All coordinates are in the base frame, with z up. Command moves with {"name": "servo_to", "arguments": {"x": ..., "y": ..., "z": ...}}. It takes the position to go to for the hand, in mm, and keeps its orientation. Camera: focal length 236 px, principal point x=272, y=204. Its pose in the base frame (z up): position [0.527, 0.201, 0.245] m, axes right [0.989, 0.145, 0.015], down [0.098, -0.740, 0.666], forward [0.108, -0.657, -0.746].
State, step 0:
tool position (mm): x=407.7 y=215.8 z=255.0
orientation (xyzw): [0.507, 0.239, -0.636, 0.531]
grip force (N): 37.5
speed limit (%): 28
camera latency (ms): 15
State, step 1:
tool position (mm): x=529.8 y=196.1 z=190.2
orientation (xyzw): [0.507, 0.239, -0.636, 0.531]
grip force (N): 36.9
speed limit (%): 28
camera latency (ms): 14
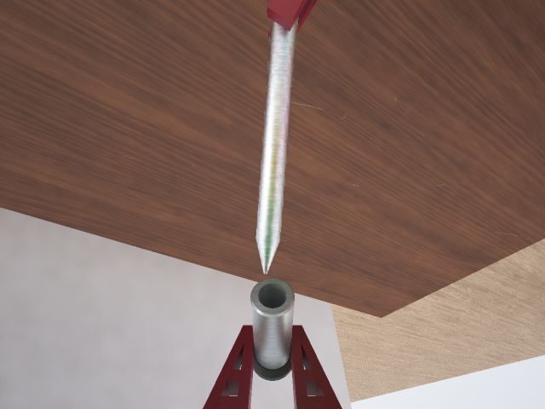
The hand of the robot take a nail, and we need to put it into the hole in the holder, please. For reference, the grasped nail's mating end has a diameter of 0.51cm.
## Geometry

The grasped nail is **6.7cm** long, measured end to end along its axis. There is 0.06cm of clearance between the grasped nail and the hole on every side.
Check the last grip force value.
36.9 N
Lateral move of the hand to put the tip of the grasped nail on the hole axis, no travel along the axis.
{"name": "servo_to", "arguments": {"x": 531.2, "y": 196.6, "z": 192.0}}
